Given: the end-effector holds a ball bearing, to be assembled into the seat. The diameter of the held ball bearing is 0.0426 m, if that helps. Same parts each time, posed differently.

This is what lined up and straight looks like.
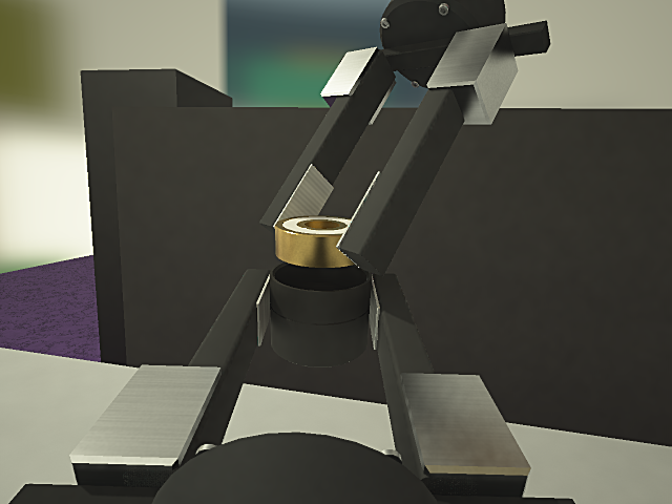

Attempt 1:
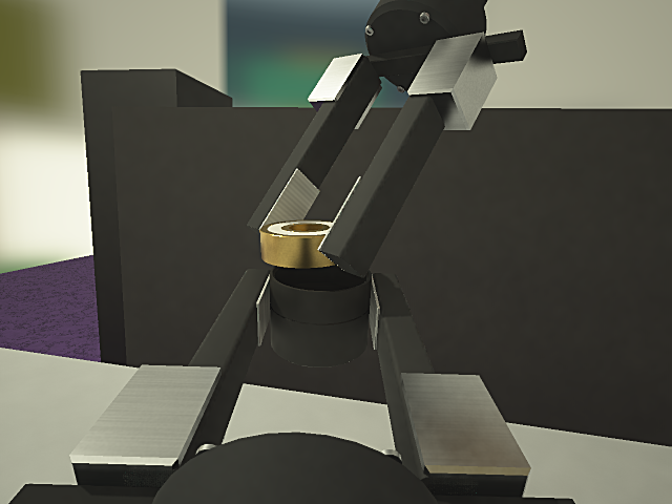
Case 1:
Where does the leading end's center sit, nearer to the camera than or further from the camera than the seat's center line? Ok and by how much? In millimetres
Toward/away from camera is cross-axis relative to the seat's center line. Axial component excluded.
Further, 4.3 mm
